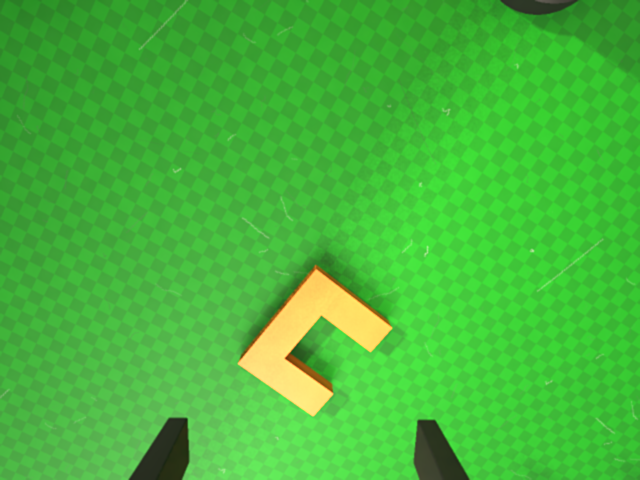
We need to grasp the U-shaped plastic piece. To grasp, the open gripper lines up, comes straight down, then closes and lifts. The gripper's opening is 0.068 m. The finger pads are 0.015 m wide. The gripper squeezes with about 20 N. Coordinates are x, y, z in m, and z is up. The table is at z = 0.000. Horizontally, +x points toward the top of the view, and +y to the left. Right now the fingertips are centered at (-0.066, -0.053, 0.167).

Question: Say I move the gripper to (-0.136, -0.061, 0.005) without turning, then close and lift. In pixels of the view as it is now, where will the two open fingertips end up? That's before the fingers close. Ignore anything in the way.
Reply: (275, 364) and (361, 365)

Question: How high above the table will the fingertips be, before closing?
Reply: 0.005 m

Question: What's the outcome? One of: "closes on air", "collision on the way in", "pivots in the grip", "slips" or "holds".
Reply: collision on the way in
